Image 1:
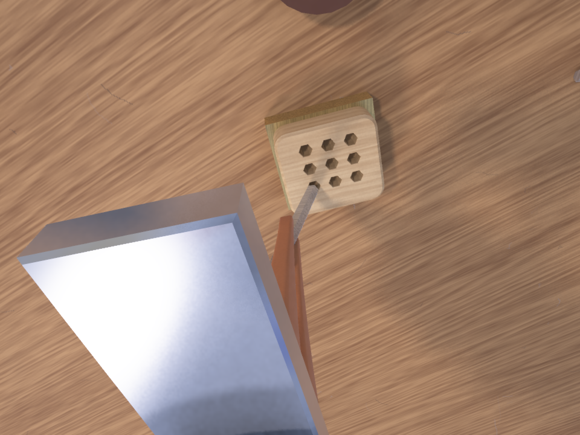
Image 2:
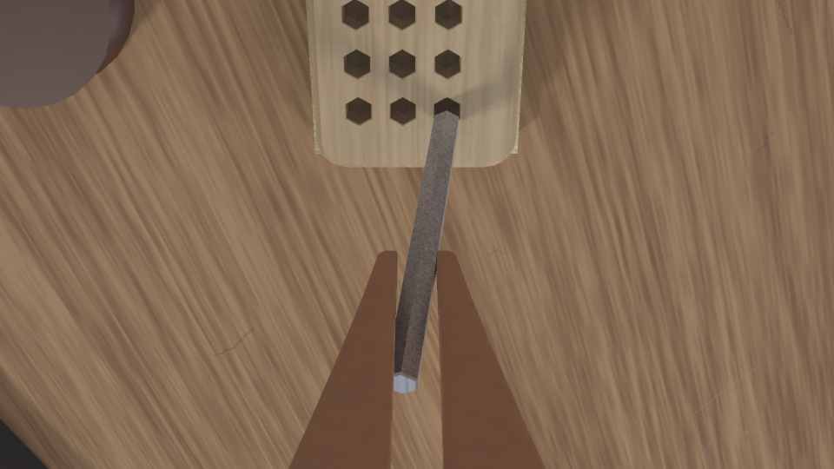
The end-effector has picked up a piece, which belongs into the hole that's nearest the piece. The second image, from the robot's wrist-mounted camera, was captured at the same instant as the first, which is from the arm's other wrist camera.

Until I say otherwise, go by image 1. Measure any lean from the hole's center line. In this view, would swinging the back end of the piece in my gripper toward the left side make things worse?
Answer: Yes

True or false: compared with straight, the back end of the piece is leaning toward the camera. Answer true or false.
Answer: true

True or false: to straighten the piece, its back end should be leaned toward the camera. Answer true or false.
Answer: false

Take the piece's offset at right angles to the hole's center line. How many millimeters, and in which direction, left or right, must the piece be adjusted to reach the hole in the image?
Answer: 0.9 mm, right

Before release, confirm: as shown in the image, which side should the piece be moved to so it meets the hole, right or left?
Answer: Right

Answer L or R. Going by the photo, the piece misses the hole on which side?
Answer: L
